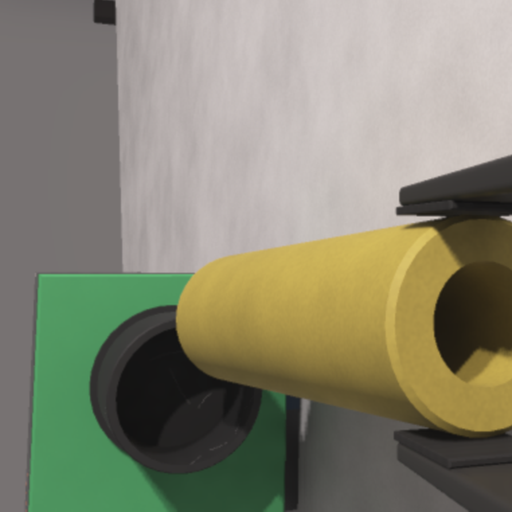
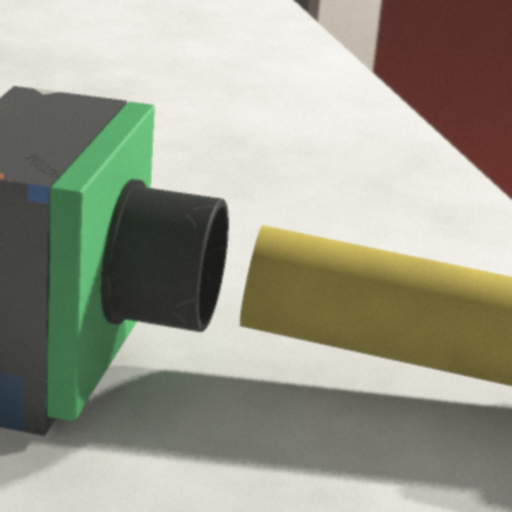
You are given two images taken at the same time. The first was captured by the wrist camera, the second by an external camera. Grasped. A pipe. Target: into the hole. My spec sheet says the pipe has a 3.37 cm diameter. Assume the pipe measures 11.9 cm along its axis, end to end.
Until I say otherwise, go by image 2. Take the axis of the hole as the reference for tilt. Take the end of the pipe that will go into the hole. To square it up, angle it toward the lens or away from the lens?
Away from the lens
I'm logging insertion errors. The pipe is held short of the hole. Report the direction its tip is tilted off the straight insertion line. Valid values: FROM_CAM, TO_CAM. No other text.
TO_CAM
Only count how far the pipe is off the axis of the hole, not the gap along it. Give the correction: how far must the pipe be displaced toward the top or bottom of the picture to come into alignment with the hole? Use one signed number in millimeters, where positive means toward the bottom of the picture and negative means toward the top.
-1.2 mm
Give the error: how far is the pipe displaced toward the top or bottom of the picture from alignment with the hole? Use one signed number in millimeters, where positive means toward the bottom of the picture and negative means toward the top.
+1.2 mm
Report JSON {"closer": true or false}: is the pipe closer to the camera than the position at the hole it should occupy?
{"closer": false}
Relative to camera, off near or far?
Far
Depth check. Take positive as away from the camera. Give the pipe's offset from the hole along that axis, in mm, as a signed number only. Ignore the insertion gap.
+24.0
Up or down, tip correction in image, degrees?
Down 3°
